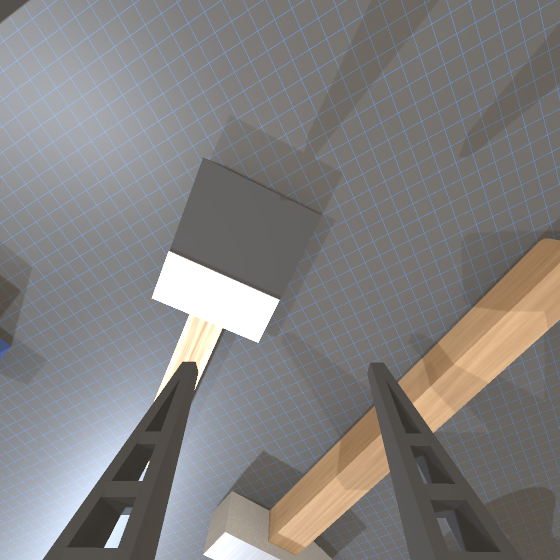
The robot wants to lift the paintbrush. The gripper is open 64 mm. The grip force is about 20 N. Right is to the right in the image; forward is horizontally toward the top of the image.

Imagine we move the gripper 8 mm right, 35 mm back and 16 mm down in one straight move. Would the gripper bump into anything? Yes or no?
No

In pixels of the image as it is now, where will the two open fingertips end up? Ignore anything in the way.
(231, 411) and (370, 412)

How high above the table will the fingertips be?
36 mm
